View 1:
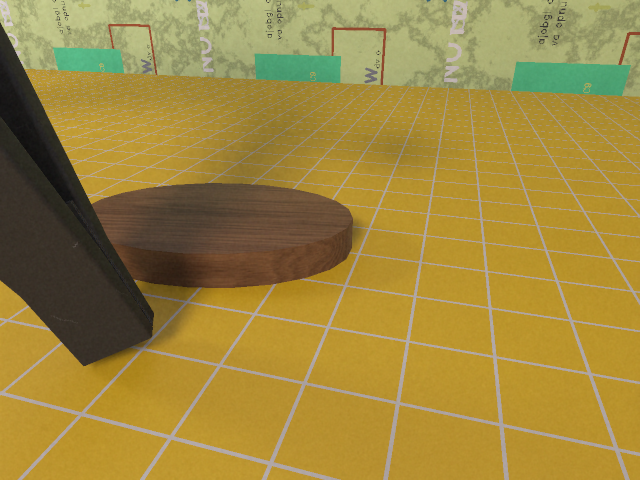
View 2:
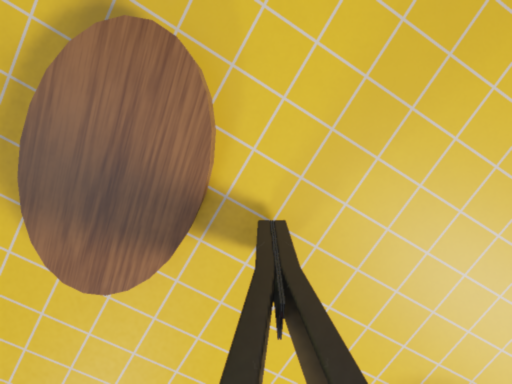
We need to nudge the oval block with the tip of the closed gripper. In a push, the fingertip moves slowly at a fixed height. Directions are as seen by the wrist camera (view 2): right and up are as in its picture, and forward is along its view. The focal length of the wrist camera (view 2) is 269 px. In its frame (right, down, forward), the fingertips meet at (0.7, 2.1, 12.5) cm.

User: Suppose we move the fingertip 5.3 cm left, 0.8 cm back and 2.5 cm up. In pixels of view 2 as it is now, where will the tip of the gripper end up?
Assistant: (149, 181)

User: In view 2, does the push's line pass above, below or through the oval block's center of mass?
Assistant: Through it

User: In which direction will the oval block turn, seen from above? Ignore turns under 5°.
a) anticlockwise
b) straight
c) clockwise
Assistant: b

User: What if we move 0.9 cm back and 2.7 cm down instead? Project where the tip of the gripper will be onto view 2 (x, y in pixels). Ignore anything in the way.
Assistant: (272, 304)

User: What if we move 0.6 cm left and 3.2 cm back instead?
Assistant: (258, 252)

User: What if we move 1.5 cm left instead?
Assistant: (239, 237)
